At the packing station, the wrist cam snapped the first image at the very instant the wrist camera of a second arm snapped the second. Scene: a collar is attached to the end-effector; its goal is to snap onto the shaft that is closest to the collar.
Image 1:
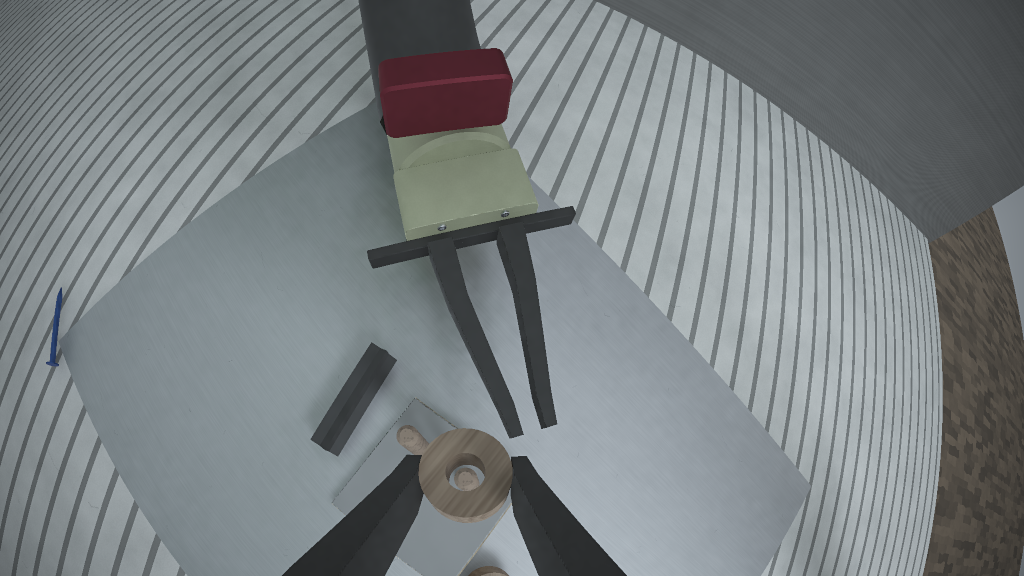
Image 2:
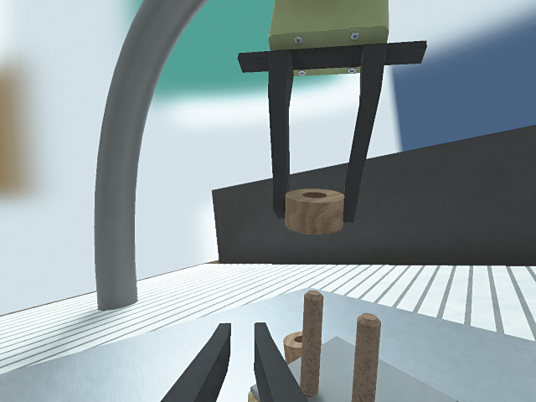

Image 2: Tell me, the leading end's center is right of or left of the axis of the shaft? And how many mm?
Left, 2.0 mm
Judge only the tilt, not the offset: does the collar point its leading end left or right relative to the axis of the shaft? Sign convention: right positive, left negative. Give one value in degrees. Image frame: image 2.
1
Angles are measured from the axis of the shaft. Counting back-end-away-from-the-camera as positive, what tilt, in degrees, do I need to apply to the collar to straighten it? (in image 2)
9 degrees
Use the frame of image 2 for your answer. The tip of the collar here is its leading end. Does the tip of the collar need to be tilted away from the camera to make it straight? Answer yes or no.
no
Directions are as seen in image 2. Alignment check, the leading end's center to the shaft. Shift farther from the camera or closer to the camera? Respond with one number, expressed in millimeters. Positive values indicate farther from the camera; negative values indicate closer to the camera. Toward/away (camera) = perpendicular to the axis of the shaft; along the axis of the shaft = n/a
-3.4
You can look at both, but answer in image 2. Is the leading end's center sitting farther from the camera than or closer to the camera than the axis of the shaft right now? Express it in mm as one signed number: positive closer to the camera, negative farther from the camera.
-3.4
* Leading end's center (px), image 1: (467, 481)
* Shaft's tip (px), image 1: (465, 478)
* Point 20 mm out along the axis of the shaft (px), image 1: (463, 475)
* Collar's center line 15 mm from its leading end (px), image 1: (465, 472)
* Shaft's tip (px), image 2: (314, 292)
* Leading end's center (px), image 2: (313, 224)
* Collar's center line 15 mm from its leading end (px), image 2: (314, 197)
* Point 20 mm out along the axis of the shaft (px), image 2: (315, 255)
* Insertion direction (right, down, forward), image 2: [-0.03, 0.99, 0.12]
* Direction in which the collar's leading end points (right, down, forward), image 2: [0.01, 0.96, 0.27]
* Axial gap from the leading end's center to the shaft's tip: 36.0 mm
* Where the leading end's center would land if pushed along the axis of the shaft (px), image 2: (310, 289)
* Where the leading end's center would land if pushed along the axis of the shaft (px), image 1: (470, 486)
